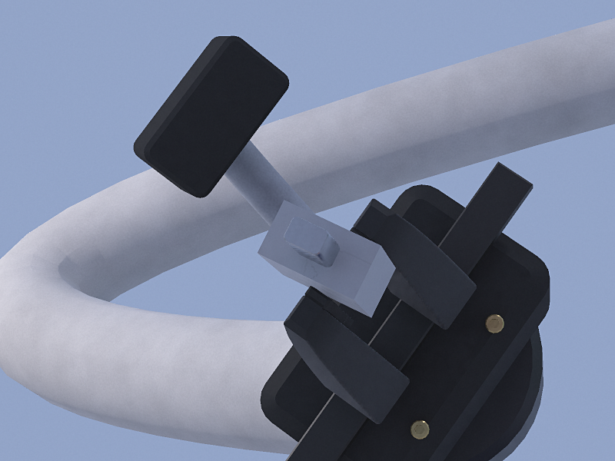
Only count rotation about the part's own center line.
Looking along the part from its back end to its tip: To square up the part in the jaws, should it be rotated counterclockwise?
Yes
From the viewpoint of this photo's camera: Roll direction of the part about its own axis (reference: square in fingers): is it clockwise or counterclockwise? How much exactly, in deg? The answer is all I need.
9.3° counterclockwise
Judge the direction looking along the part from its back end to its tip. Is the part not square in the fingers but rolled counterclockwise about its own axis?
No
